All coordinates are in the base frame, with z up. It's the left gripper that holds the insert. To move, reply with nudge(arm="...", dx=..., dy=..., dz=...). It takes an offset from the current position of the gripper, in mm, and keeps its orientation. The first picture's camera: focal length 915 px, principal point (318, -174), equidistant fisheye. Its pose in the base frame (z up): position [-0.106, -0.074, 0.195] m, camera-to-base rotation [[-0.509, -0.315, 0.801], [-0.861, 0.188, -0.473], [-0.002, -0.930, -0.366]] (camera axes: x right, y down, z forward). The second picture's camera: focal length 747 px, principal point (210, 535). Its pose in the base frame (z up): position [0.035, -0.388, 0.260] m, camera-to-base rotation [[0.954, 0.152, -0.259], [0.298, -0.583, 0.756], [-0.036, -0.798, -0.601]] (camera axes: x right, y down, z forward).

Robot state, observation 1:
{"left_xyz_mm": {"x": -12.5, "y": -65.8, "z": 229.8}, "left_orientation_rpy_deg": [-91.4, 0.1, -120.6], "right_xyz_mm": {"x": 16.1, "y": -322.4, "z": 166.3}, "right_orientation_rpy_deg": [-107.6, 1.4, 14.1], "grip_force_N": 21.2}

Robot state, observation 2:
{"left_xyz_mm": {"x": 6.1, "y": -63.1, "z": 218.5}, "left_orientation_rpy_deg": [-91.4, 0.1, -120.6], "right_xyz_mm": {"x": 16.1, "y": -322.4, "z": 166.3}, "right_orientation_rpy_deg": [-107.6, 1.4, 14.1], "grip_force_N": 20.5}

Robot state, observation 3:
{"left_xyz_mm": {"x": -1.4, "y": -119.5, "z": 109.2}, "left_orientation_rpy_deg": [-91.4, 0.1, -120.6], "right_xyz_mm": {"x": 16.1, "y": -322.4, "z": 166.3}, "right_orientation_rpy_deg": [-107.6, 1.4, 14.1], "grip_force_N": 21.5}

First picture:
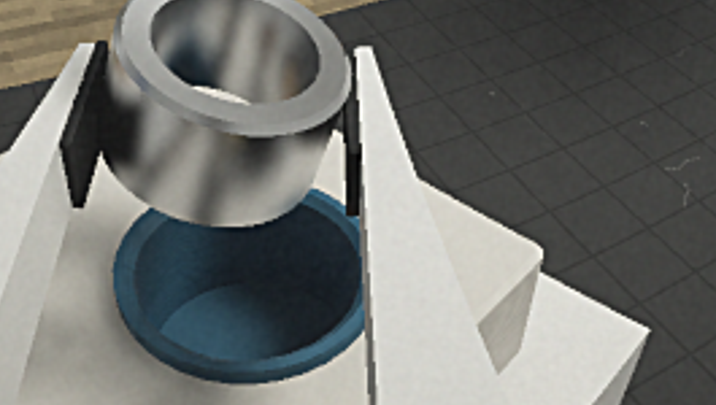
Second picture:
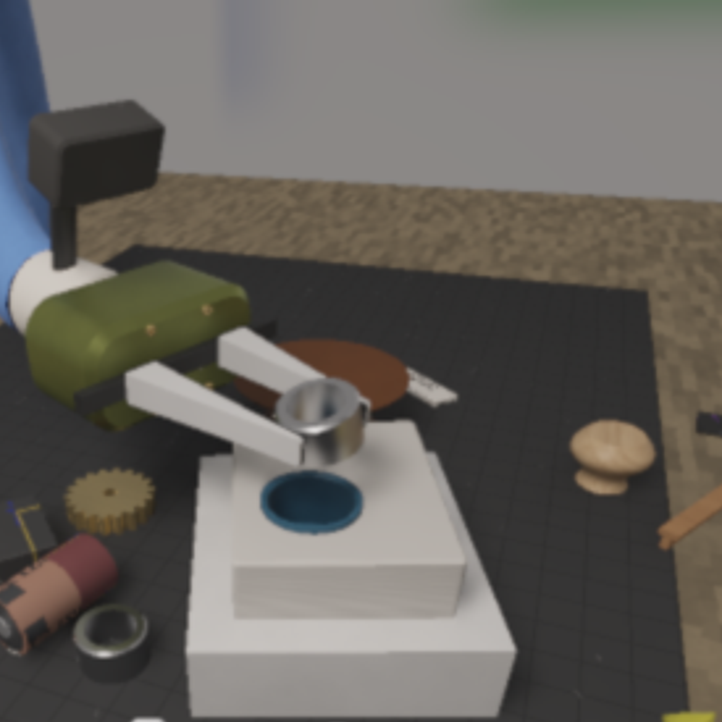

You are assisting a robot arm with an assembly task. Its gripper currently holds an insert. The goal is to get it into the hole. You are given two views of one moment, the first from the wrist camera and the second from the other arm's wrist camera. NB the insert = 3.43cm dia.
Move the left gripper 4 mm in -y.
nudge(arm="left", dx=0.0, dy=-4.0, dz=0.0)

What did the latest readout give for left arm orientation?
[-91.4, 0.1, -120.6]
